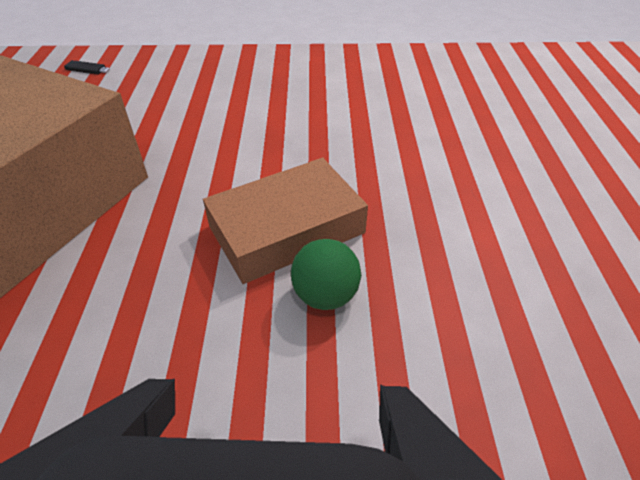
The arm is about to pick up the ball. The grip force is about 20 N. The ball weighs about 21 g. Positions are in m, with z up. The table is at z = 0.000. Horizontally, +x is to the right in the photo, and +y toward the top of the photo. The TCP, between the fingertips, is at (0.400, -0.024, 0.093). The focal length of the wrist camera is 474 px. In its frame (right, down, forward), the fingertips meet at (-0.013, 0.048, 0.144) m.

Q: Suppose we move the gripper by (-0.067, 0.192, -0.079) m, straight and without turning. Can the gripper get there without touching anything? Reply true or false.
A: false

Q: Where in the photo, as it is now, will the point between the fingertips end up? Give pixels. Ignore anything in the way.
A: (205, 188)

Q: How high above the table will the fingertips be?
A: 0.014 m

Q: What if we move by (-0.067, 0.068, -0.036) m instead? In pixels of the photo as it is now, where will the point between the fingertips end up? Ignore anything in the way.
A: (144, 292)

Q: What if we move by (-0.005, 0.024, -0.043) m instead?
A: (275, 390)

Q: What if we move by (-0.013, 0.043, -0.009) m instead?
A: (250, 301)

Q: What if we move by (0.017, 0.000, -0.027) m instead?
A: (332, 434)
